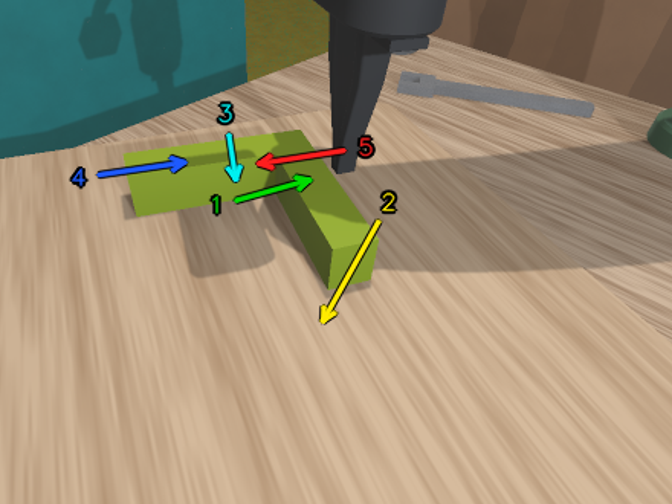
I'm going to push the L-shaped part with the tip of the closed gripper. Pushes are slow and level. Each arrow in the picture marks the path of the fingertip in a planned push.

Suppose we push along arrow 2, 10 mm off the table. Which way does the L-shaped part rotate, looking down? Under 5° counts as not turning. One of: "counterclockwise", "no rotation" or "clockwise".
clockwise
